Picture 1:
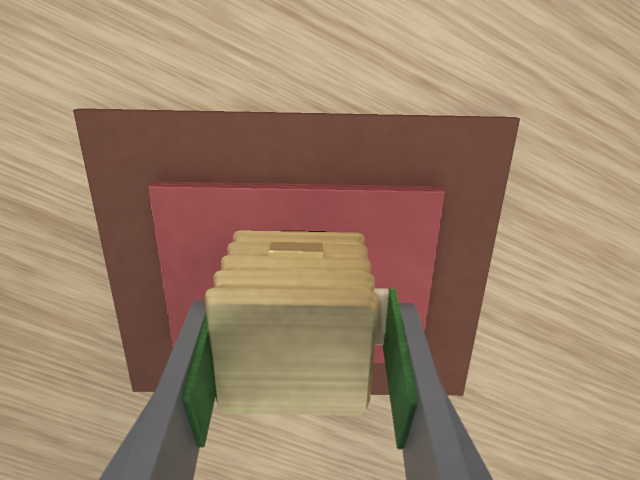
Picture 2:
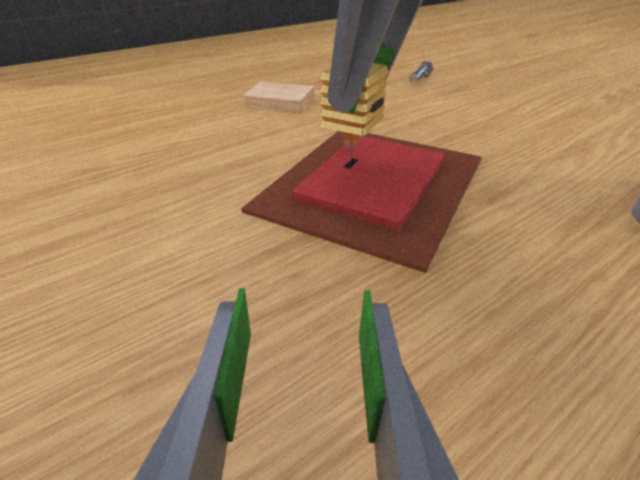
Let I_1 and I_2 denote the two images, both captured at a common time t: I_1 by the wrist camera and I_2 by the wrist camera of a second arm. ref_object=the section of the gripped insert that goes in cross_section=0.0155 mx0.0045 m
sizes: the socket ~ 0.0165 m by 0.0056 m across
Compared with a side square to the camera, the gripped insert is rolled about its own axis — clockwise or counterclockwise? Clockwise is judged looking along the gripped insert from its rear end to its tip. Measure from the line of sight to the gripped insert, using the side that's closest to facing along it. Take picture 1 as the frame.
Counterclockwise

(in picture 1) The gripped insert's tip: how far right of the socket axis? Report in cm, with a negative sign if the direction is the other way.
-0.03

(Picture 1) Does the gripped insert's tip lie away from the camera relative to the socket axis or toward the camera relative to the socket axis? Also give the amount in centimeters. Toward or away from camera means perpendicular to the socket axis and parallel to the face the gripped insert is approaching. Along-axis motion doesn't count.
Away, 0.01 cm

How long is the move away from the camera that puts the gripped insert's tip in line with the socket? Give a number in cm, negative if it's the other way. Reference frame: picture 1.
-0.01
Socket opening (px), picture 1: x=304, y=238
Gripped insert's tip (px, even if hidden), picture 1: x=302, y=250
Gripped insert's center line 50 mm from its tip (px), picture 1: x=292, y=349
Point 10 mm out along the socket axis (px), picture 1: x=303, y=250
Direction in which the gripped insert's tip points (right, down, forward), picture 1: [0.00, -0.40, 0.91]
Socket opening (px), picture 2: x=351, y=163
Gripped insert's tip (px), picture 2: x=351, y=151
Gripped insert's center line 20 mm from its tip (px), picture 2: x=352, y=123
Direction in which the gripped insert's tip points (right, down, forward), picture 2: [0.00, 0.79, 0.62]
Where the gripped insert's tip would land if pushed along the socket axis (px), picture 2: x=350, y=163
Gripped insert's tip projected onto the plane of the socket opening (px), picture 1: x=303, y=238
